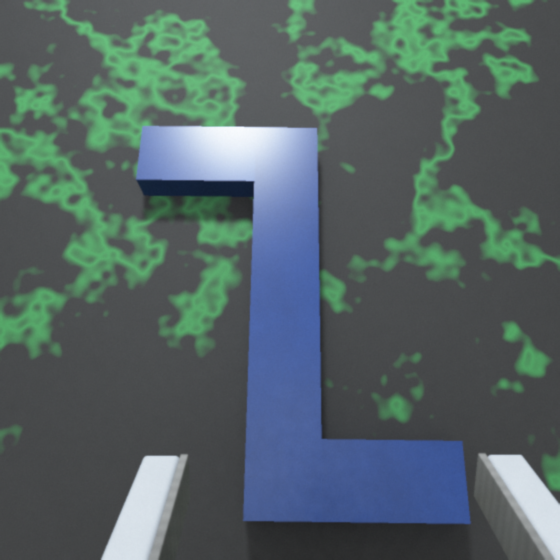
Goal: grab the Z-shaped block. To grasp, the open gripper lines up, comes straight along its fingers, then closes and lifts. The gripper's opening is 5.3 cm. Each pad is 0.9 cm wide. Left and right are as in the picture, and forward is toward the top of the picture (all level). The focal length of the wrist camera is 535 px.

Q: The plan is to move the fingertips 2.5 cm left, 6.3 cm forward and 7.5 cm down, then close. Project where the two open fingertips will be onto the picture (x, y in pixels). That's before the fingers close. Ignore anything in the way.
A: [163, 287] and [311, 287]

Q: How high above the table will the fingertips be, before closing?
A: 3.2 cm

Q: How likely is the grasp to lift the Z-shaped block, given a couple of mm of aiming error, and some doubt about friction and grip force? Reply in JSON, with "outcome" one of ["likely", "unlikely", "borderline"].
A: {"outcome": "unlikely"}

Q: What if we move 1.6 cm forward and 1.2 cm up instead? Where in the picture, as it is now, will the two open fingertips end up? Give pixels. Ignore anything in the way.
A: [184, 377] and [486, 376]

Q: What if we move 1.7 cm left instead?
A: [100, 475] and [386, 474]

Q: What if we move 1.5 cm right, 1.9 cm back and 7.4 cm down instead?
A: [274, 540] and [449, 540]

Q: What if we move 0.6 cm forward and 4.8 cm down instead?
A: [218, 450] and [411, 450]
